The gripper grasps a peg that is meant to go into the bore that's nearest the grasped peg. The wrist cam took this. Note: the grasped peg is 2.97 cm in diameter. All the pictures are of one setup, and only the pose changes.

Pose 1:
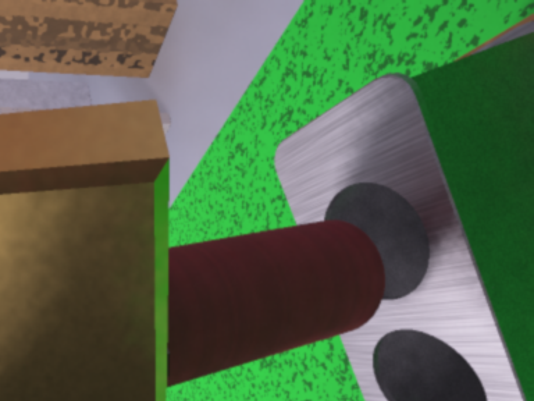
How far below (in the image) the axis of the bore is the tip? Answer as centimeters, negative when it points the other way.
+0.37

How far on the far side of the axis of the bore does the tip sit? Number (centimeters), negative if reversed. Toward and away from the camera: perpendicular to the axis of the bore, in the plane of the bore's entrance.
+0.34
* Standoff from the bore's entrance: 1.27 cm

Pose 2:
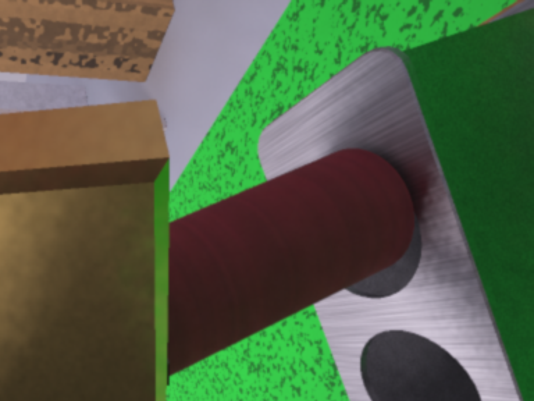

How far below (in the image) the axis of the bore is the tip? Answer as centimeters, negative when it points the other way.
-0.55

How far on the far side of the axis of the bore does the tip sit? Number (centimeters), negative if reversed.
-0.29
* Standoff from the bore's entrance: 0.07 cm

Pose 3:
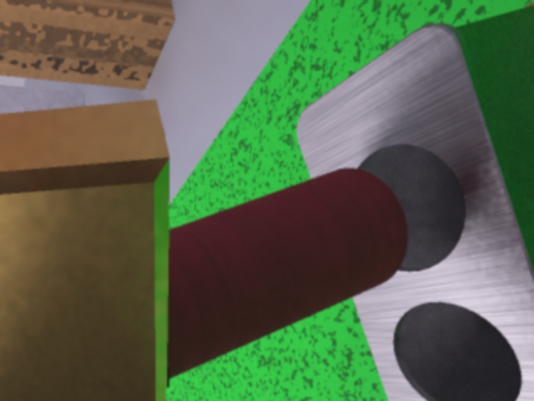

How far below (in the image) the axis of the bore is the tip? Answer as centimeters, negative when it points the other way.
0.00

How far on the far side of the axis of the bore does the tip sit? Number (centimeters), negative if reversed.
0.00
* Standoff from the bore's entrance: 1.59 cm

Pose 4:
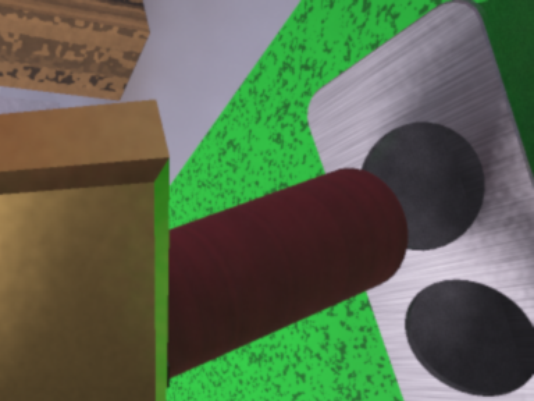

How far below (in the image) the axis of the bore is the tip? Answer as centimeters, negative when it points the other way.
+0.35

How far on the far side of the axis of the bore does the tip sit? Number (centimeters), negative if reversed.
+0.17
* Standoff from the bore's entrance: 2.23 cm

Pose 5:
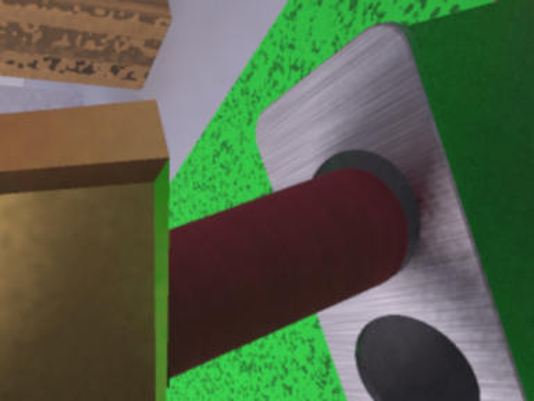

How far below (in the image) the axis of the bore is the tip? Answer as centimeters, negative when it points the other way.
+0.20

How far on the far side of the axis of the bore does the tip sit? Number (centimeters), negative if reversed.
+0.21
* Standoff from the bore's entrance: 0.05 cm

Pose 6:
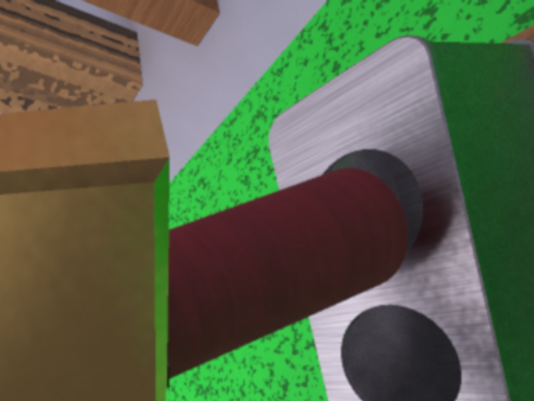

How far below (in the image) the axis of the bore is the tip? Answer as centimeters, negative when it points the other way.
+0.35

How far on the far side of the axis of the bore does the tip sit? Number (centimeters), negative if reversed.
-0.59
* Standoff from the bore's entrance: 1.18 cm
